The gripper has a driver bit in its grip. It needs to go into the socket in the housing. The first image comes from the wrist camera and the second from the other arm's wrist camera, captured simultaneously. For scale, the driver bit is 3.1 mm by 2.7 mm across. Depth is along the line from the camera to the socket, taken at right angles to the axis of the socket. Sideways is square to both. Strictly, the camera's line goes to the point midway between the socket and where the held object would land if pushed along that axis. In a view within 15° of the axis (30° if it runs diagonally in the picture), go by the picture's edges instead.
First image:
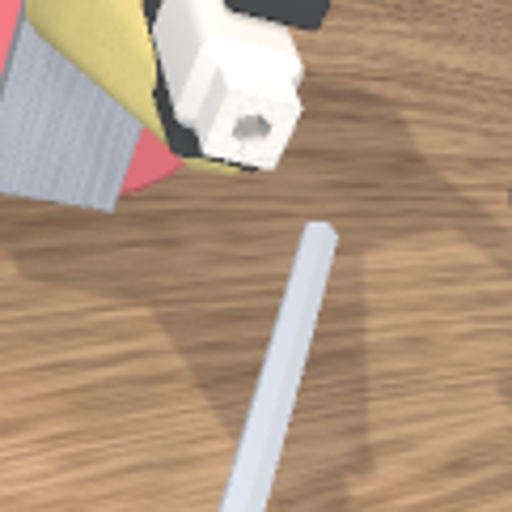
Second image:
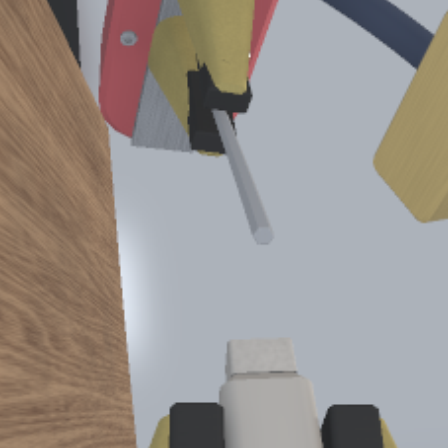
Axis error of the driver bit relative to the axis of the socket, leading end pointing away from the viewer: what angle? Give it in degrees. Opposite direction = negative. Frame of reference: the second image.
-21.0

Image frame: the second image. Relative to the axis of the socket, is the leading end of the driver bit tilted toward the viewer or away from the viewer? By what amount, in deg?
Toward, 21.0 degrees
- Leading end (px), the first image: (319,234)
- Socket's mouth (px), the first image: (251,129)
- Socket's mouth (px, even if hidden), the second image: (257,355)

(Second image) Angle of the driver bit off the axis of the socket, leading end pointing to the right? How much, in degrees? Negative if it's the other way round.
3.4

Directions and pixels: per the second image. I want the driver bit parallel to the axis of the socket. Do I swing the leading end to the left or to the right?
Left
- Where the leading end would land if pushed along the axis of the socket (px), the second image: (282,348)

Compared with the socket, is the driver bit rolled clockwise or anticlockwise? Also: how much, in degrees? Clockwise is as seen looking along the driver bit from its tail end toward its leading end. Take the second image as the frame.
Can't tell exactly from this view: somewhere between 28.0 degrees clockwise and 4.0 degrees anticlockwise. I'd look again from closer, or from another side.

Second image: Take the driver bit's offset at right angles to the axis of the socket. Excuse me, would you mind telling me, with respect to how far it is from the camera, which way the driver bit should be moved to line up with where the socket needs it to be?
Farther from the camera

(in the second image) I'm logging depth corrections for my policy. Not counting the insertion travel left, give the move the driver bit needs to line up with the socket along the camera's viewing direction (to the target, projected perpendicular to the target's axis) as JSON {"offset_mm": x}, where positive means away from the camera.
{"offset_mm": 0.7}
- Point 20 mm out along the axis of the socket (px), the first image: (294,266)
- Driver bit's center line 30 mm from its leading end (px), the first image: (256,457)
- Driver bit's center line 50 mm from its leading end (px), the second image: (227,132)
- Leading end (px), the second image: (263,236)
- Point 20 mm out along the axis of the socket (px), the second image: (240,237)
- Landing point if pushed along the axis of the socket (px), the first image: (276,107)

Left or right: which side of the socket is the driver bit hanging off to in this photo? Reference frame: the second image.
right

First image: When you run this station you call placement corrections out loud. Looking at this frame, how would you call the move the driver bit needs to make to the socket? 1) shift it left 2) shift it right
1

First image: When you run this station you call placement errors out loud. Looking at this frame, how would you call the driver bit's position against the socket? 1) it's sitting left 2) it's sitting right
2

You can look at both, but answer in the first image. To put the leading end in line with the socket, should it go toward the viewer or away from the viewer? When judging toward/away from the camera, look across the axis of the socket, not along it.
Away

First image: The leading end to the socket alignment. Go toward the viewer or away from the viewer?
Away
